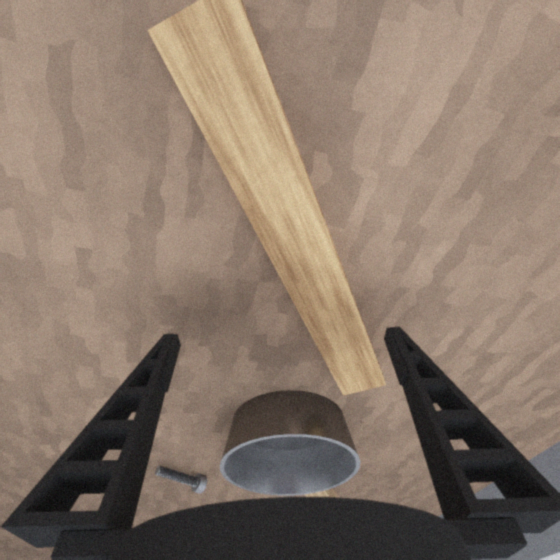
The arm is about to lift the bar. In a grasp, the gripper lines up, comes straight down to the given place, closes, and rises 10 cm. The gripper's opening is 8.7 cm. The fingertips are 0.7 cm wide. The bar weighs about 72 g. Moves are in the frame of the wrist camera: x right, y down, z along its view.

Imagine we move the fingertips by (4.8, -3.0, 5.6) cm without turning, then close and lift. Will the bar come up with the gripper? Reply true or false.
false
